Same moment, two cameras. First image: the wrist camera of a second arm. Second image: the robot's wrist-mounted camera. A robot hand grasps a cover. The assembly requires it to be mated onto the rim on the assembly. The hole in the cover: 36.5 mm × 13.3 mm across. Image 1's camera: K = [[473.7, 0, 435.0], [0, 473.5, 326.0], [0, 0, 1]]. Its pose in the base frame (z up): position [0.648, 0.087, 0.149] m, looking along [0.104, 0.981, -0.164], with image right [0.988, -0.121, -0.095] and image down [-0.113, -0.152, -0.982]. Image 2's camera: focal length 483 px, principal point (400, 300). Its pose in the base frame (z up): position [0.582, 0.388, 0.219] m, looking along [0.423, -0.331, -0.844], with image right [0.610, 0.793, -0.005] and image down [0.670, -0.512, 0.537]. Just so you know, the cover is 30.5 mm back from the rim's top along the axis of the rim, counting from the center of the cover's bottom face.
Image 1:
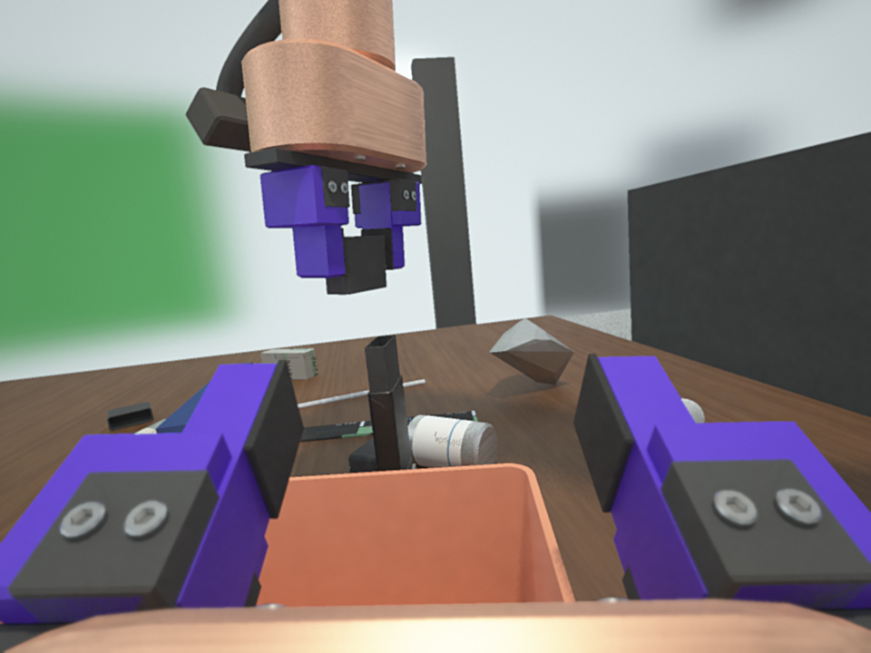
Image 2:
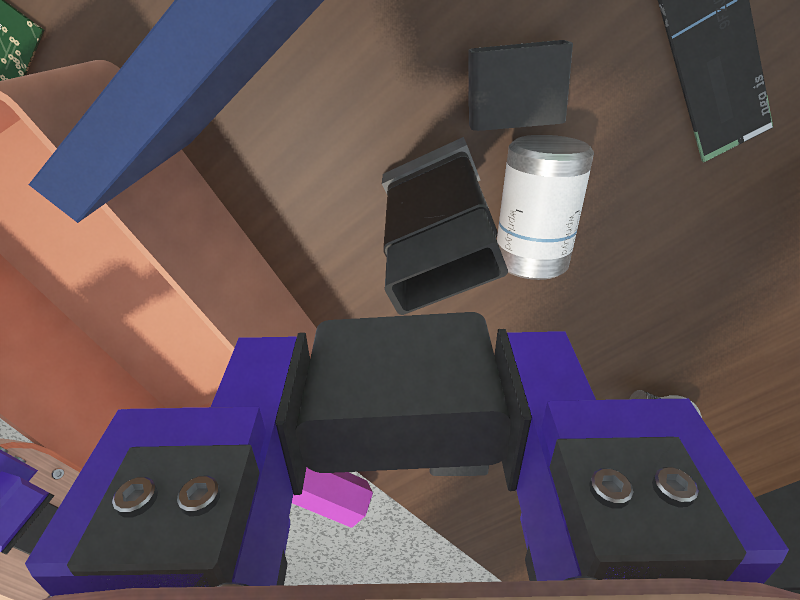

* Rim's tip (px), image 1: (380, 340)
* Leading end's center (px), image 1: (358, 290)
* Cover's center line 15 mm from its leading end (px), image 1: (356, 262)
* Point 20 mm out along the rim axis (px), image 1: (376, 306)
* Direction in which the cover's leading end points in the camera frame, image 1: [0.04, 0.98, 0.18]
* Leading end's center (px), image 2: (401, 341)
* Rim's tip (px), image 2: (445, 280)
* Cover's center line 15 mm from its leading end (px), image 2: (402, 388)
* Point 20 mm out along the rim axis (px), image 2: (451, 320)
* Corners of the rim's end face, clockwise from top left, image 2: (382, 286), (496, 241), (509, 274), (399, 316)
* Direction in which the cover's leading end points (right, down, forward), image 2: [-0.01, -0.58, 0.81]
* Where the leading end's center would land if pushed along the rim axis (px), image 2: (402, 276)
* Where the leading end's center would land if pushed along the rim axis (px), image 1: (365, 345)

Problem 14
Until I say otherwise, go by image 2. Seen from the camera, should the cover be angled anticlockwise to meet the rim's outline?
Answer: Yes

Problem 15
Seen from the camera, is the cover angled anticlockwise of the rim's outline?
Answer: No

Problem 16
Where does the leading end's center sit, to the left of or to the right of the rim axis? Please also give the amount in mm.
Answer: 12.3 mm left

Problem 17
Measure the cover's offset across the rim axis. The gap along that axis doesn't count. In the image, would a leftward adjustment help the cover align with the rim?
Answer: No

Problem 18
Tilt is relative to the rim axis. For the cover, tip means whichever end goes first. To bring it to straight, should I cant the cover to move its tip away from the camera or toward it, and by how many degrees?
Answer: Tip away from the camera, 3°

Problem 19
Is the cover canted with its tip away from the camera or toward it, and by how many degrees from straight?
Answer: Tip toward the camera, 3°

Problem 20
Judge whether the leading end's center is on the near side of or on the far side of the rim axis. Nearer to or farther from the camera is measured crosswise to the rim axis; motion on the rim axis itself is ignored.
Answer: Near side

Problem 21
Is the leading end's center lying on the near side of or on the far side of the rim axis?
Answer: Near side

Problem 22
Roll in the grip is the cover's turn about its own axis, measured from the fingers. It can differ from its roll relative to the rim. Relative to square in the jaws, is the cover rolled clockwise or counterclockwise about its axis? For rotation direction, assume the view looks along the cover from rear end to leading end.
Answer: Counterclockwise

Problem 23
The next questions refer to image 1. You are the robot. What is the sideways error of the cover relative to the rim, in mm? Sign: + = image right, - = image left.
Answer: -9.0 mm

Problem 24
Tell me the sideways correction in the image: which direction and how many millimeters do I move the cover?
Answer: Right, 9.0 mm
